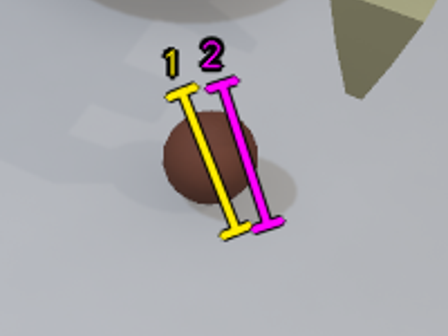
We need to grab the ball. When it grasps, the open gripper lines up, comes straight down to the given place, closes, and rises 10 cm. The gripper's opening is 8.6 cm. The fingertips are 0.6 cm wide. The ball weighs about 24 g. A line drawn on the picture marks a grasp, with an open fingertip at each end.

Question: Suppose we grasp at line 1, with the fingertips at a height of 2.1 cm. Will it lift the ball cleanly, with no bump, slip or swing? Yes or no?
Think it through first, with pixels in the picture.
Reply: Open fingertips: (182, 92) and (236, 230)
Way in: clear.
The fingers overlap it by 2.1 cm from their tips.
Width at the pads: 4.1 cm
Once gripped, the pads press on it head-on.
Weight: about 24 g
Center of mass: (210, 157), 0.1 cm horizontally from the middle of where it's gripped
The pads can hold that.
Answer: Yes
